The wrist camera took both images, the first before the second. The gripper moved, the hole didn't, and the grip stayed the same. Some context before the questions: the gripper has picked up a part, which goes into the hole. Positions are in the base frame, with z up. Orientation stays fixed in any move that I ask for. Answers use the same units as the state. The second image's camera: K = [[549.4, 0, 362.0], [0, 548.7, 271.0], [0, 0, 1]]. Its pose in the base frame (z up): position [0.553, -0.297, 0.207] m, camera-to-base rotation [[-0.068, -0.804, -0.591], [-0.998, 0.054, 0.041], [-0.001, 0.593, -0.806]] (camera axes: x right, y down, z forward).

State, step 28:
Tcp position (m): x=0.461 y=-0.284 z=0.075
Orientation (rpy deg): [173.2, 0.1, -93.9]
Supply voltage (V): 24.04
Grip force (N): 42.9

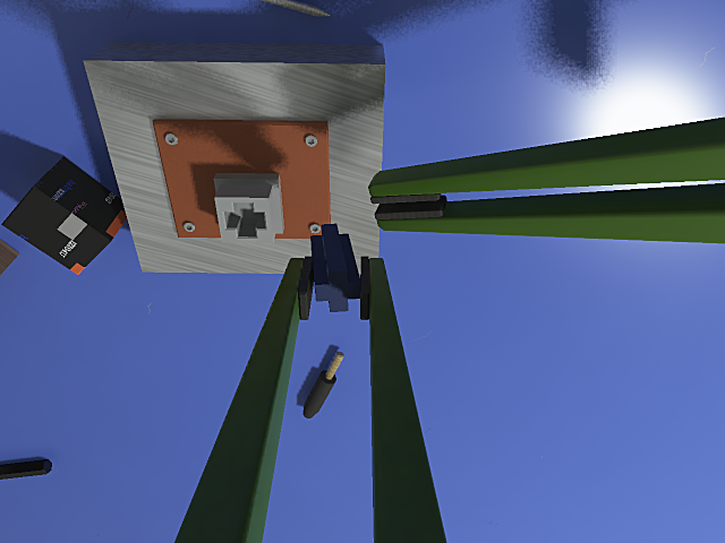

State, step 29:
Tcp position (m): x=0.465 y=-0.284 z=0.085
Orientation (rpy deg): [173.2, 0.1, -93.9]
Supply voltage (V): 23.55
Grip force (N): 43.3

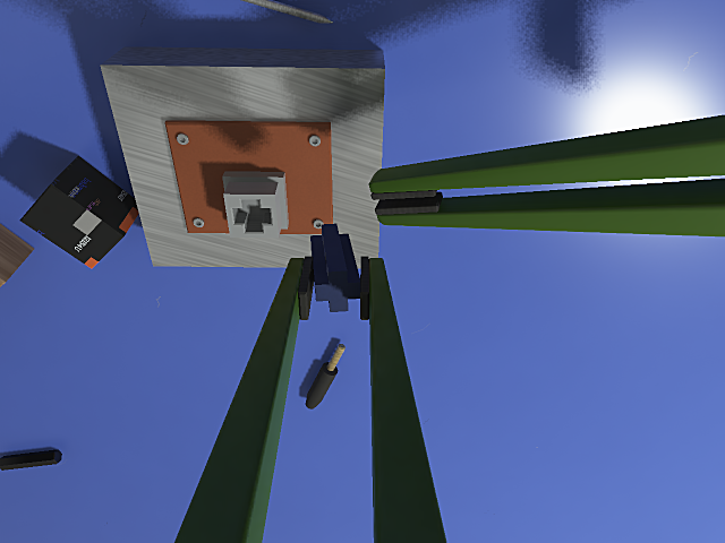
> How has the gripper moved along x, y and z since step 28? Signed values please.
x=0.004 y=0.000 z=0.010
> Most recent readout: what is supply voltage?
23.55 V
